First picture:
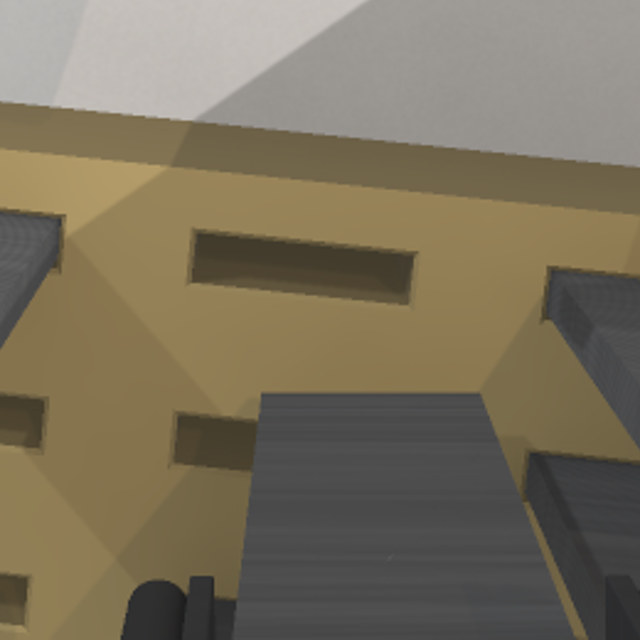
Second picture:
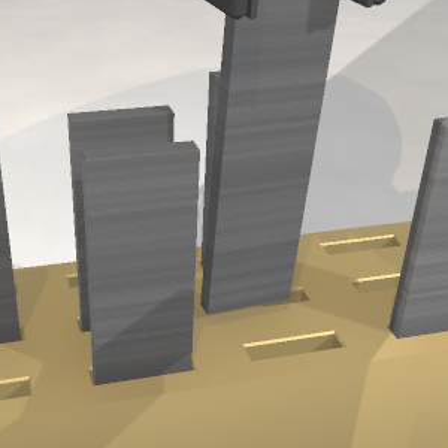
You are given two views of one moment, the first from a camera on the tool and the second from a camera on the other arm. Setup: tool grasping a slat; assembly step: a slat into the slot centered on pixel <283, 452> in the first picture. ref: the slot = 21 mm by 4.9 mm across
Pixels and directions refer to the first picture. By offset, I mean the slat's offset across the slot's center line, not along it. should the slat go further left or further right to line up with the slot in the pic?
further left
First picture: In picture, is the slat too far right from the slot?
Yes
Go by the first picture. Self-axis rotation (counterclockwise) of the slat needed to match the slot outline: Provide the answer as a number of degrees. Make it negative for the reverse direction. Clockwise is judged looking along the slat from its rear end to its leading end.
-7
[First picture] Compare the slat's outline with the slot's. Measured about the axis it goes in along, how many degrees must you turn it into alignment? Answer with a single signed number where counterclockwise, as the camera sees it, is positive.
-7 degrees
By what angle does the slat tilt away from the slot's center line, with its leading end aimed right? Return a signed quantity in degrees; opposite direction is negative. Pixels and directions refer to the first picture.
1
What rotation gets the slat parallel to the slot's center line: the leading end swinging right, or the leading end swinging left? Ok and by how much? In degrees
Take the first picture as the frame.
Left, 1 deg
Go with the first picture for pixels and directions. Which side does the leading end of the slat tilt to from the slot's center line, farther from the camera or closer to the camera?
Farther
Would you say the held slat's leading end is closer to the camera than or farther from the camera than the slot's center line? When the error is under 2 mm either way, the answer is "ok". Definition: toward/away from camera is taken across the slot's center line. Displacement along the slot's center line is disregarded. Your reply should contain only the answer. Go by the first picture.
Closer
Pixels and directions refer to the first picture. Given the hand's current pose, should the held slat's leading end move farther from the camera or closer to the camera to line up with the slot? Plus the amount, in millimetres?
Farther, 4 mm
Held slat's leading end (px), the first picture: [370, 413]
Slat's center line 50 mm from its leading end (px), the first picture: [397, 625]
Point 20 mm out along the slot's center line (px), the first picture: [284, 528]
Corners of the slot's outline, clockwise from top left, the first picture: [177, 415], [394, 439], [389, 488], [172, 465]
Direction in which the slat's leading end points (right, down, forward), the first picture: [0.06, -0.05, 1.00]
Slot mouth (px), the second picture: [265, 299]
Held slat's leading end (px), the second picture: [245, 302]
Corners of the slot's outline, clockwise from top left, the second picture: [220, 298], [302, 287], [310, 299], [226, 310]
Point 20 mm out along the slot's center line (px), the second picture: [273, 226]
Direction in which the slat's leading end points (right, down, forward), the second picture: [-0.04, 0.83, 0.55]
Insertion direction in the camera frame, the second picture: [-0.01, 0.85, 0.53]
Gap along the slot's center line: 4 mm
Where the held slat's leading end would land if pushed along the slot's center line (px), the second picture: [243, 318]
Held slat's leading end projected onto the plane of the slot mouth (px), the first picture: [367, 400]
